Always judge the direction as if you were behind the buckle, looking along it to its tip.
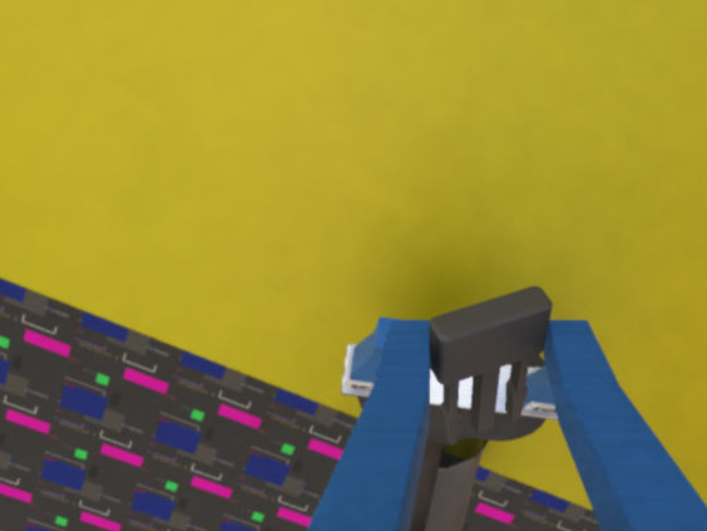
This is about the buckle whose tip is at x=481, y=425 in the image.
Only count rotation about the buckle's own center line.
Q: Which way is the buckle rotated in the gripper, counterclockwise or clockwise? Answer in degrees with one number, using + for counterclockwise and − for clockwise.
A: 23.0
